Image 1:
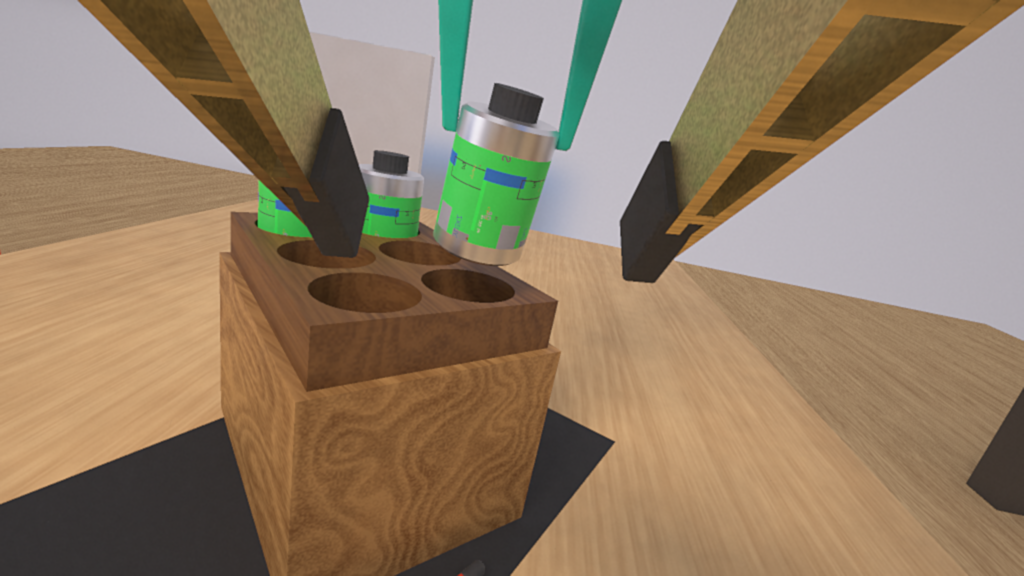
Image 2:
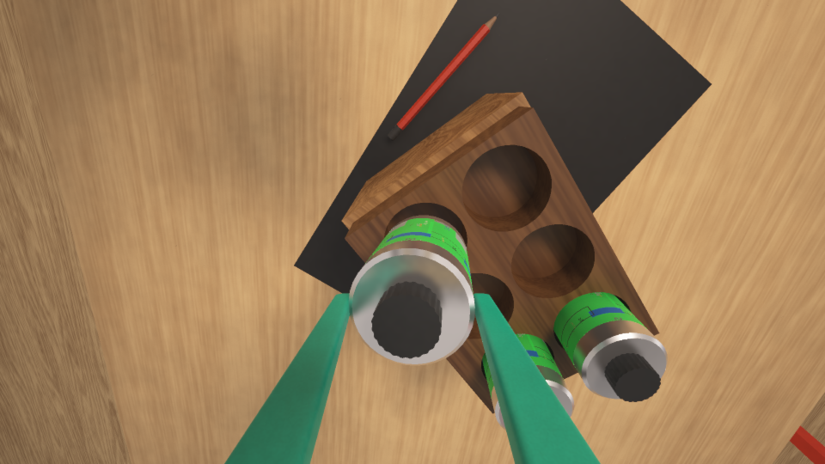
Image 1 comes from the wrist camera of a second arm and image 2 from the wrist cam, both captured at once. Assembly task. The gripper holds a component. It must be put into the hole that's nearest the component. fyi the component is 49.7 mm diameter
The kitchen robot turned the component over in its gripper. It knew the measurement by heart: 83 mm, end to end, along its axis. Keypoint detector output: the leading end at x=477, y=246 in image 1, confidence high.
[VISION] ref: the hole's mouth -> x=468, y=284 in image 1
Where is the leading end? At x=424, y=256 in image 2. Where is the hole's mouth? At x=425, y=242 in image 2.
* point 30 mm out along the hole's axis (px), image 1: x=477, y=233
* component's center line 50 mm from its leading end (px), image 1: x=500, y=158
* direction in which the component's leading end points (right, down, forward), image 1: [-0.27, 0.86, 0.43]
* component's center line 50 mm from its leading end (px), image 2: x=415, y=290
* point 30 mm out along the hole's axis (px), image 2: x=426, y=263
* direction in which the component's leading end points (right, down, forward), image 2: [0.11, -0.23, 0.97]
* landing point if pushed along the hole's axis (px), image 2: x=423, y=240
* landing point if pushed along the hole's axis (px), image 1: x=470, y=285

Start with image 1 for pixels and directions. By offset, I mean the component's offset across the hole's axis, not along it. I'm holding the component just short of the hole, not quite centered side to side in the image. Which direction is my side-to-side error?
Rightward.

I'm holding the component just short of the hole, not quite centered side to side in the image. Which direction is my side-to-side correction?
Leftward.

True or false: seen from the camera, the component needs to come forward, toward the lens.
False

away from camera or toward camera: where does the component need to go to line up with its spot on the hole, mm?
away from camera, 1.2 mm

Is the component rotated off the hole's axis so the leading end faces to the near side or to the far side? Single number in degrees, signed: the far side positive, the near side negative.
7.9

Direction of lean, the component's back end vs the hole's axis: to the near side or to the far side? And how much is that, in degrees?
near side, 7.9 degrees

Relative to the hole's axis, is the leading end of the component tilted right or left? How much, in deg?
left, 5.2 degrees

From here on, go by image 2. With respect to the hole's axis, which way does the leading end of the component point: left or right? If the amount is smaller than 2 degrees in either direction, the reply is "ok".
right
